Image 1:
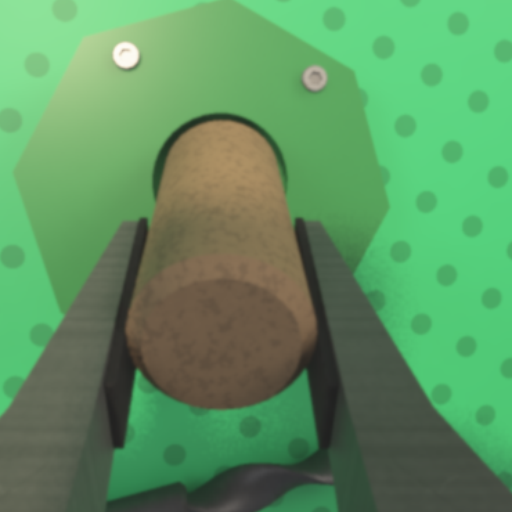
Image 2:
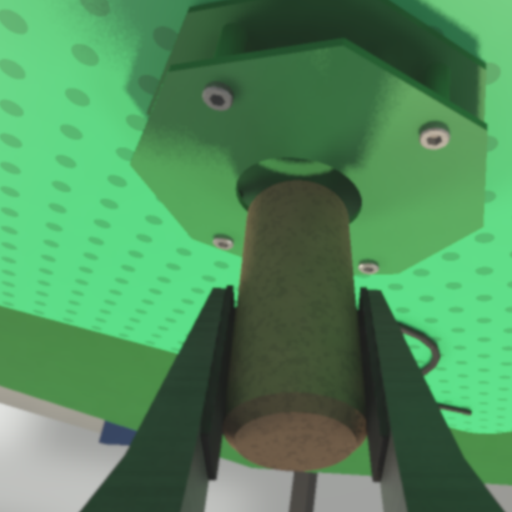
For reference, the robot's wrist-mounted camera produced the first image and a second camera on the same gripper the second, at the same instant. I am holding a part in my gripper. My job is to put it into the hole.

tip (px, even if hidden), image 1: (221, 171)
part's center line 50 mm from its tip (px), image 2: (295, 413)
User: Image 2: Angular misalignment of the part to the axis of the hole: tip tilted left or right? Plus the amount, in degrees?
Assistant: left, 5°
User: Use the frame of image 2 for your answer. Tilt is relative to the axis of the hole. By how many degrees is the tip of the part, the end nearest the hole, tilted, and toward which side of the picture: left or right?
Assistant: 5° to the left
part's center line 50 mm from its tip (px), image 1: (221, 319)
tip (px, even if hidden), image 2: (297, 218)
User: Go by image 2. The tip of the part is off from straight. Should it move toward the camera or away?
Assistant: toward
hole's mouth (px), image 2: (298, 200)
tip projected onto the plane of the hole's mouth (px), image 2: (299, 205)
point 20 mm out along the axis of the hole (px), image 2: (285, 279)
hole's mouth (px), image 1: (220, 181)
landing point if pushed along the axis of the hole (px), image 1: (219, 171)
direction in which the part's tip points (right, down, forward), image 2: [0.00, -0.73, 0.68]
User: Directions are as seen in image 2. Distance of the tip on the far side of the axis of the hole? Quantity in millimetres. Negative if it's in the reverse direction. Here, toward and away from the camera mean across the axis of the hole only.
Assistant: +2.2
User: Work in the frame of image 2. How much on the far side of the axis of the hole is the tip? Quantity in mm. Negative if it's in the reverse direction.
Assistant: +2.2
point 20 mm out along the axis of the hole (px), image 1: (234, 189)
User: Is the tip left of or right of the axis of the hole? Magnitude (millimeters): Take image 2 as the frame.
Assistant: right, 0.5 mm
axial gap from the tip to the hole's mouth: 3.3 mm
